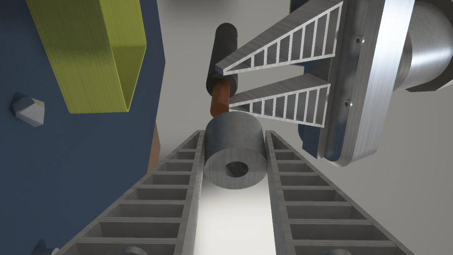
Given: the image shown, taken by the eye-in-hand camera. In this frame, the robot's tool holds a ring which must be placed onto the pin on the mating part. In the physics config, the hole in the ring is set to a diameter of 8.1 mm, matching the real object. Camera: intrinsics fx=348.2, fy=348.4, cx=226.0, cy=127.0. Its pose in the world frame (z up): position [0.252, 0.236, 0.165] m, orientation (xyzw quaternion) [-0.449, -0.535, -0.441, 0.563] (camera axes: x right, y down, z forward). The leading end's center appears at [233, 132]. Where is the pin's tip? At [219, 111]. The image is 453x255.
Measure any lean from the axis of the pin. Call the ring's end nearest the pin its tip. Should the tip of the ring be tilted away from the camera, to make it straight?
Yes
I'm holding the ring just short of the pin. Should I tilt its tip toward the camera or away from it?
Away from the camera.
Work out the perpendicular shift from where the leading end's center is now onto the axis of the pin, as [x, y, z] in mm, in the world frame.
[-1.0, -0.4, -5.8]
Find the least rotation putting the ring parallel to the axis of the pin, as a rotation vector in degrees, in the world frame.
[2, 3, -13]
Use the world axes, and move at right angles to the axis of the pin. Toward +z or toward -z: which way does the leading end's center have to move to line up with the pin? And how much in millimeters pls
5.8 mm -z
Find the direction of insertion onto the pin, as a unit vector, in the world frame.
[-0.66, 0.75, 0.06]
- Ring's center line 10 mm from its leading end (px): [235, 152]
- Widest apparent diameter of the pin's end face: 19 px
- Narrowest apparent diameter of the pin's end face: 17 px
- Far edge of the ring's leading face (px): [231, 152]
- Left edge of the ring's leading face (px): [205, 132]
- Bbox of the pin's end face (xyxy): [210, 102, 228, 119]
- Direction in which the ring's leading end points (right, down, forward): [-0.03, -0.67, 0.74]
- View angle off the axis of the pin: 27°
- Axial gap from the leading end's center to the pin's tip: 15.7 mm
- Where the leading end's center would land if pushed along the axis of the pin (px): [233, 113]
